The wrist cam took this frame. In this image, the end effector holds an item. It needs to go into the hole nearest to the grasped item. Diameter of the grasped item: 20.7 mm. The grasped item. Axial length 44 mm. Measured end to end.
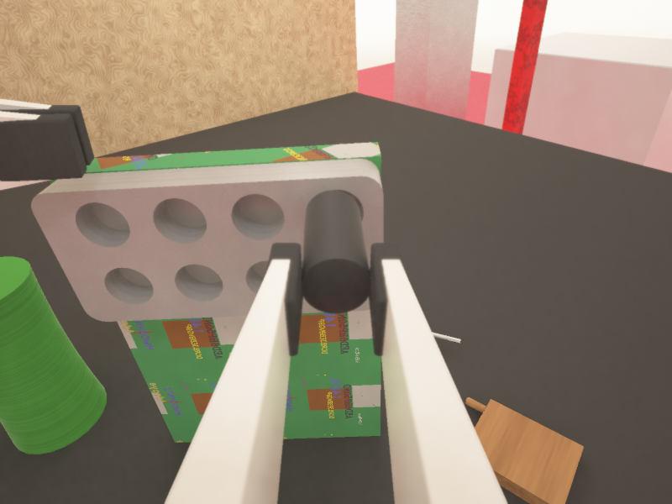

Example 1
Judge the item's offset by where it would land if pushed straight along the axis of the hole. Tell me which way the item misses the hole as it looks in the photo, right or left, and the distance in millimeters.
Left, 1.8 millimeters
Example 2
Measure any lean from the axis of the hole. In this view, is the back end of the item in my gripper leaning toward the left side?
No
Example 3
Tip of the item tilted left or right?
Left
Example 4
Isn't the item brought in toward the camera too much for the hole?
Yes
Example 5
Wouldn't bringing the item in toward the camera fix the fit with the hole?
No
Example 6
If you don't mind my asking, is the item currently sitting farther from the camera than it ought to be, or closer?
closer
